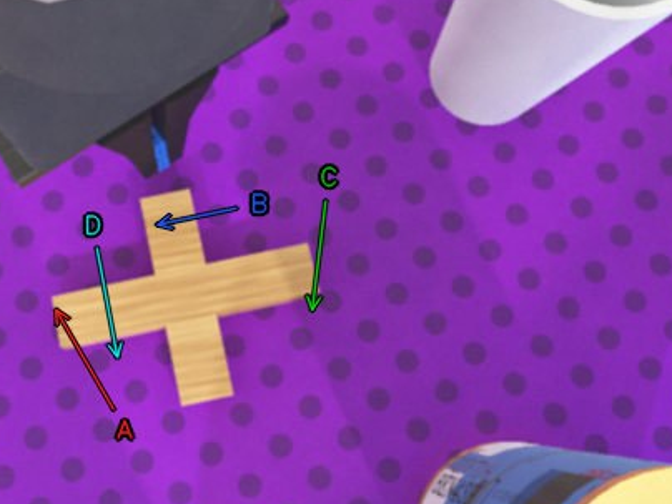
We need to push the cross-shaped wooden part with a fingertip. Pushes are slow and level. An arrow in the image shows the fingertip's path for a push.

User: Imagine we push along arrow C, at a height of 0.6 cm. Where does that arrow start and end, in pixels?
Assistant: From [325, 200] to [312, 309]

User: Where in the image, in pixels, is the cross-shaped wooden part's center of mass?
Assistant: [186, 296]

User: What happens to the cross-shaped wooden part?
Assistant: It slides, and turns clockwise by about 25° (seen from above).
